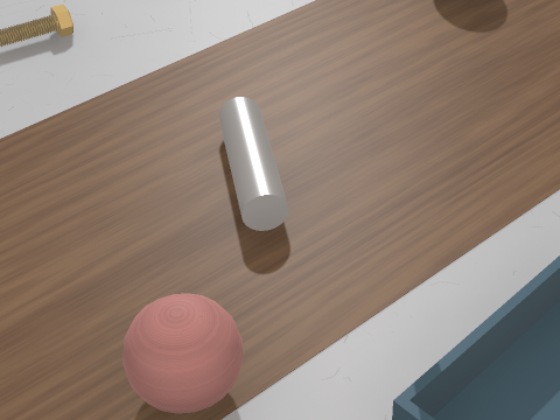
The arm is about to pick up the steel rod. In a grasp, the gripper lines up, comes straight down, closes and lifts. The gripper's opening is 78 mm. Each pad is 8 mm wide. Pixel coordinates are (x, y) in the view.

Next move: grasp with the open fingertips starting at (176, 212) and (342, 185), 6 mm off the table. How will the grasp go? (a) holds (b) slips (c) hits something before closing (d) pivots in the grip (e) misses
a
